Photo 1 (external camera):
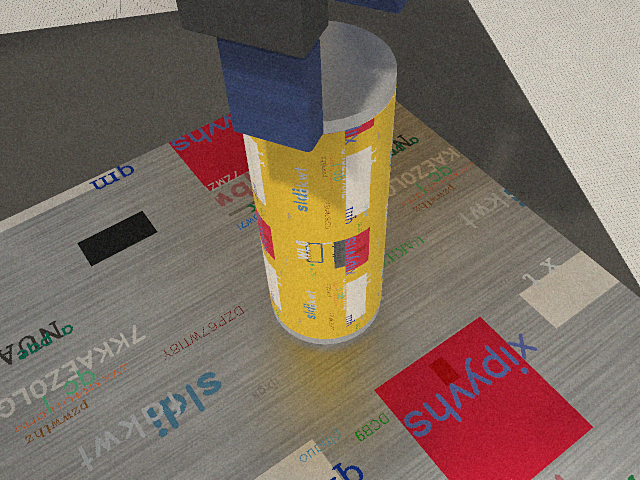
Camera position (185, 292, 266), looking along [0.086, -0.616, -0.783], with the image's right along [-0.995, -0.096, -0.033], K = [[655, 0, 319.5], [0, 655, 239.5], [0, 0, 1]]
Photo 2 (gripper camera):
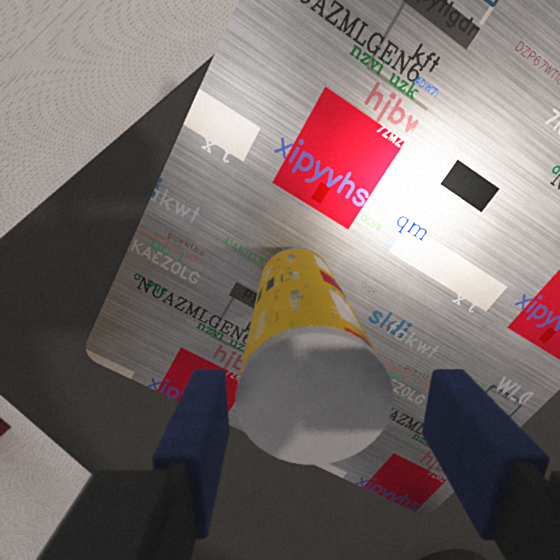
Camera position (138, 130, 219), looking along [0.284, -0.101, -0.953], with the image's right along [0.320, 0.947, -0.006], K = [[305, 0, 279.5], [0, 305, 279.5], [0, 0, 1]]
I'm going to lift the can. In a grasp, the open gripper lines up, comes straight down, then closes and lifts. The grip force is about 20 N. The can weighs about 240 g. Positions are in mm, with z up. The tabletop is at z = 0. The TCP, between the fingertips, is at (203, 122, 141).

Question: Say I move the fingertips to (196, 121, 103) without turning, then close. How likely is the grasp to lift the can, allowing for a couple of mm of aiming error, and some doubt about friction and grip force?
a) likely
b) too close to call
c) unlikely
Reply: a

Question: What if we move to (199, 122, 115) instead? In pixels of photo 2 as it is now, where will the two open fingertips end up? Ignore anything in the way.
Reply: (235, 347) and (393, 347)

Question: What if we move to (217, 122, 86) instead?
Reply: (257, 349) and (381, 349)

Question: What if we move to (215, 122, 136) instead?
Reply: (243, 420) and (425, 420)

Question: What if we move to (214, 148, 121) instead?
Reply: (311, 373) and (476, 373)
